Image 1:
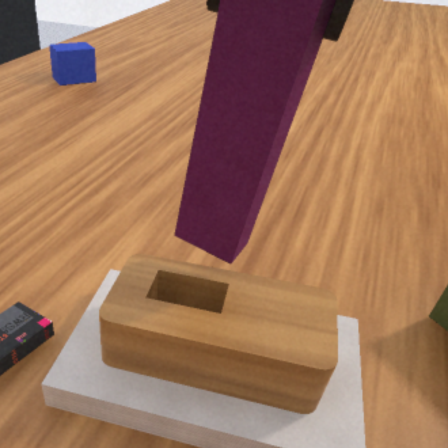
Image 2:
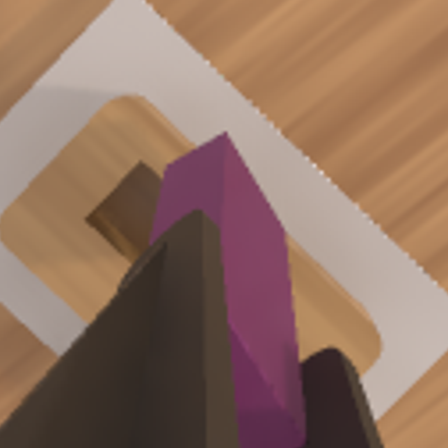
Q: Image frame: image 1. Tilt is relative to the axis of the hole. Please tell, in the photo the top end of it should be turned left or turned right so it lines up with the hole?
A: left
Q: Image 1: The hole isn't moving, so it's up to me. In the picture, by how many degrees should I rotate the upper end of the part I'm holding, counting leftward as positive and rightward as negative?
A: 6°
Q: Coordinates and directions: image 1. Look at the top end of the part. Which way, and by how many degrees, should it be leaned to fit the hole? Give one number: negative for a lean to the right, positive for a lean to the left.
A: +6°
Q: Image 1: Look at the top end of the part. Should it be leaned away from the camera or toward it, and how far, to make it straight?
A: Away from the camera, 8 degrees
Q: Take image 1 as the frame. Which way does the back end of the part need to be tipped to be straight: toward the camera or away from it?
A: The back end needs to be tipped away from the camera.
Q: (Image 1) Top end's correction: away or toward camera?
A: away
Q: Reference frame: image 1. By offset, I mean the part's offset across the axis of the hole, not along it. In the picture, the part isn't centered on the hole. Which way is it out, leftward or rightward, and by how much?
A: Rightward, 5.3 mm
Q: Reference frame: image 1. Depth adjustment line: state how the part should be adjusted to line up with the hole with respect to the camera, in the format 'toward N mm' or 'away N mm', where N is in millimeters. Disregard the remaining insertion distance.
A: toward 14.4 mm
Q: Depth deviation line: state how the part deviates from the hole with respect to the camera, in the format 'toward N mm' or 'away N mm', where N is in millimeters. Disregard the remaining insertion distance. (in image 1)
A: away 14.4 mm
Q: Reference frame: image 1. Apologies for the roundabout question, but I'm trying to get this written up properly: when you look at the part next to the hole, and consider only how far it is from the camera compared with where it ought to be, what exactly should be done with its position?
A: Move it closer to the camera
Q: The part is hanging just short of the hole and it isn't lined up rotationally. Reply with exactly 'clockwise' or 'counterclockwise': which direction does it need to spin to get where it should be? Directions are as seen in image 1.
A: counterclockwise
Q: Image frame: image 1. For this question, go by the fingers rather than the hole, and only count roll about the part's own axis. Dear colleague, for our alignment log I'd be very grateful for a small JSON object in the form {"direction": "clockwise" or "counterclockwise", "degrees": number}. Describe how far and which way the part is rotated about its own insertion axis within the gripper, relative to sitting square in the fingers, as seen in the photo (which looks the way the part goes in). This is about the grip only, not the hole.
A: {"direction": "clockwise", "degrees": 13}
